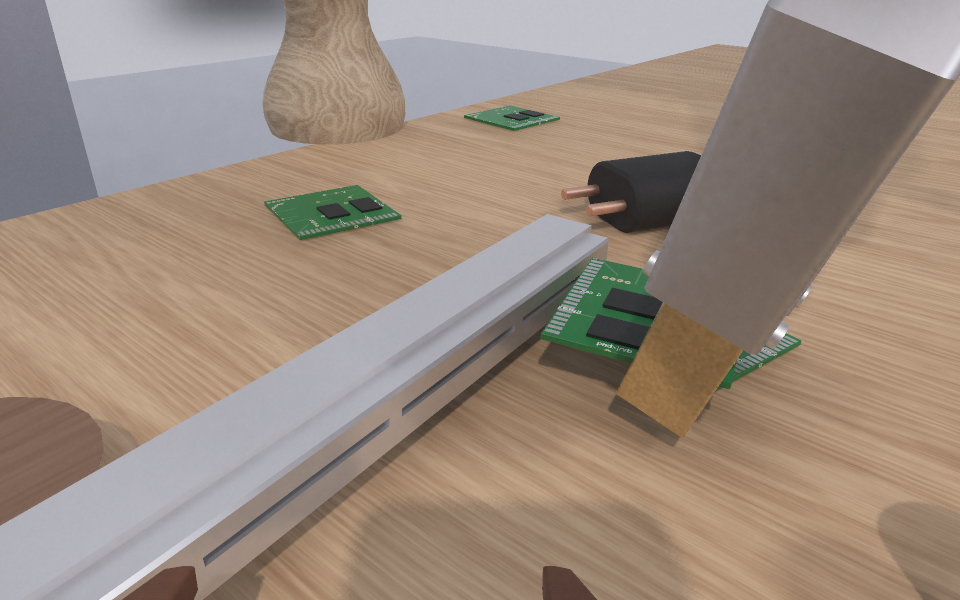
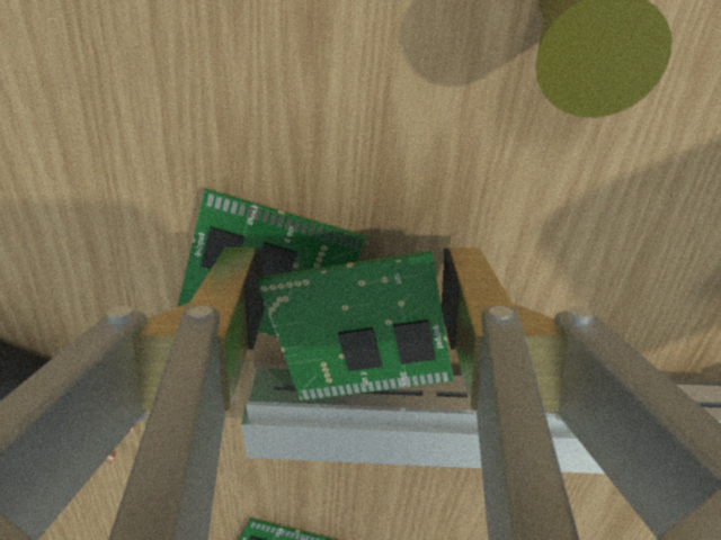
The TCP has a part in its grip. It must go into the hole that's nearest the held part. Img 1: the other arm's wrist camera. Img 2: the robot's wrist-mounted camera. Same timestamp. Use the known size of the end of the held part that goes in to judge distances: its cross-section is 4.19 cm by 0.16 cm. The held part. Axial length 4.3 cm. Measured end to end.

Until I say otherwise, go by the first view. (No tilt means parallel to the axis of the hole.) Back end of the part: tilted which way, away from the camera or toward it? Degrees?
Away from the camera, 10°
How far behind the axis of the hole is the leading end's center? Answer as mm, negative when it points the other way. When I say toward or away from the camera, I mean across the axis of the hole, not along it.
-9
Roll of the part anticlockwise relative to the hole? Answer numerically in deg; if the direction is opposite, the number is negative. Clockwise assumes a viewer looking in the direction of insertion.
3
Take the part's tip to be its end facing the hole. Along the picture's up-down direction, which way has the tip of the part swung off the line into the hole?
Downward
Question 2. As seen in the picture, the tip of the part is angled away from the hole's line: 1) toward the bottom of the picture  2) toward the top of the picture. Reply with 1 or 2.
1
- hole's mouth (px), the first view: (563, 290)
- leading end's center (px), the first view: (568, 294)
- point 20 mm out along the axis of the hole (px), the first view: (630, 311)
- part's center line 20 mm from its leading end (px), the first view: (644, 312)
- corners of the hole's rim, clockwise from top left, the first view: (522, 317), (598, 260), (597, 267), (522, 324)
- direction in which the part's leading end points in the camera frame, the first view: [-0.91, -0.23, 0.34]
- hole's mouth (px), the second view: (347, 390)
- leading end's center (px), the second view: (376, 389)
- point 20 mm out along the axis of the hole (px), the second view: (346, 340)
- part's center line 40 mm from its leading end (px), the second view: (346, 276)
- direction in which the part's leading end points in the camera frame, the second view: [0.19, 0.77, 0.61]
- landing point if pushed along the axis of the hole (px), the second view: (375, 402)
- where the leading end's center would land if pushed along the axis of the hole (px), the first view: (549, 288)
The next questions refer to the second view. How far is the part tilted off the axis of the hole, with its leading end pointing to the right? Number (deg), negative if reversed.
11
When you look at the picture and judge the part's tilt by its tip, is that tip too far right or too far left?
The tip is too far right.
